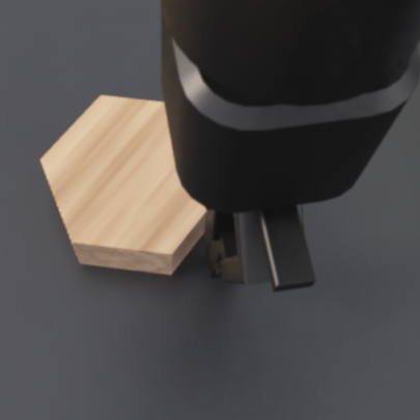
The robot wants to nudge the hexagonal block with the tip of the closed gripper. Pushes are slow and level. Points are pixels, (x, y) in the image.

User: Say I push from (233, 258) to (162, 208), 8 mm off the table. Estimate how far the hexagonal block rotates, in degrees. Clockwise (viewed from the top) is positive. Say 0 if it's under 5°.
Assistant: 0
